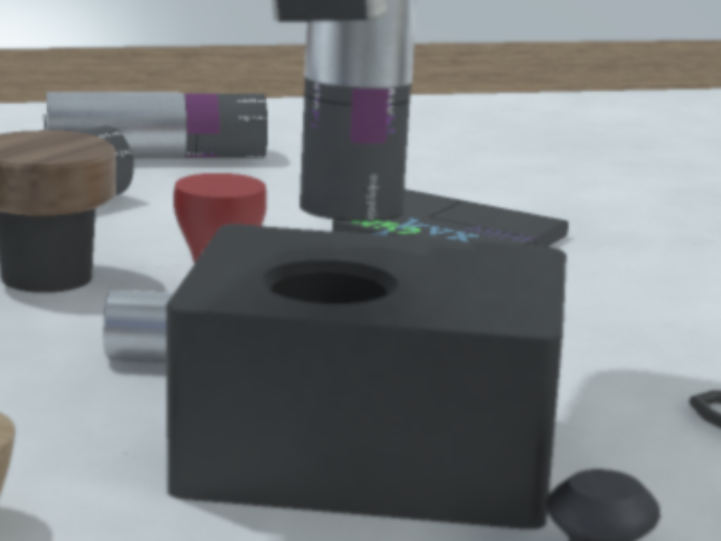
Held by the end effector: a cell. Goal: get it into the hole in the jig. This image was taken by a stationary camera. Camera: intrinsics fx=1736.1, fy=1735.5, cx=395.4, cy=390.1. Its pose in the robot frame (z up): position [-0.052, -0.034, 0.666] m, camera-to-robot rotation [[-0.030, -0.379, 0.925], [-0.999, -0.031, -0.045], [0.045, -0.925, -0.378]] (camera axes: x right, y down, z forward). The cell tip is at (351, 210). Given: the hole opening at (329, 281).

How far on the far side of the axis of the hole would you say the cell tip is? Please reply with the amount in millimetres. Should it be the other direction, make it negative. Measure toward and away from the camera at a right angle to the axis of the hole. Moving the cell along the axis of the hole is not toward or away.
+15.6
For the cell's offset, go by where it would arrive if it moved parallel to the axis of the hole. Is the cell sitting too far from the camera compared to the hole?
Yes
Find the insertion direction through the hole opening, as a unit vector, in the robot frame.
[0.00, 0.00, -1.00]
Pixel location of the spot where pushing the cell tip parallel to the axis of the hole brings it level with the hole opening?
(349, 257)
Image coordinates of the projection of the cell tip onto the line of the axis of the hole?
(331, 232)
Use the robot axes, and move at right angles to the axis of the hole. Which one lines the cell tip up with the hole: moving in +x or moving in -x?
-x
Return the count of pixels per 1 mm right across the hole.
5.1
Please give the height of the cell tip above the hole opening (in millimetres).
9.8 mm
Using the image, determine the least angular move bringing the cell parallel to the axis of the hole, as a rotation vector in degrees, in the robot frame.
[-1, -3, 0]
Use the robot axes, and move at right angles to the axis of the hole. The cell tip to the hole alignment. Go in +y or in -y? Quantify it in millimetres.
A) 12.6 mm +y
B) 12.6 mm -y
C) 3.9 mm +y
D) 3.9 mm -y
C
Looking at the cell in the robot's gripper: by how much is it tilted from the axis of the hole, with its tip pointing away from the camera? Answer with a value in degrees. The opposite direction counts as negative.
-3.2
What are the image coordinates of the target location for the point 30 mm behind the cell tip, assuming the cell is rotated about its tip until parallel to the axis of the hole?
(356, 61)
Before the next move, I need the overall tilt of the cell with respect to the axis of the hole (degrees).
3.3°
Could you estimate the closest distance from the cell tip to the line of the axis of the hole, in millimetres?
16.0 mm
